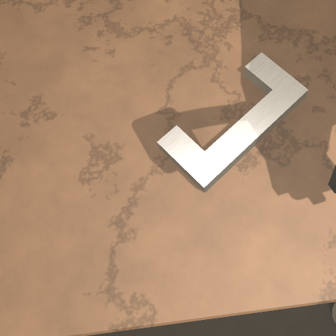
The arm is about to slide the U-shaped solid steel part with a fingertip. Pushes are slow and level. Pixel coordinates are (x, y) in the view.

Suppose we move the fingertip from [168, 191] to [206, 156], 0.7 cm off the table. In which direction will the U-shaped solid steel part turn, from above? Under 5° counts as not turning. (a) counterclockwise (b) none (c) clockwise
b
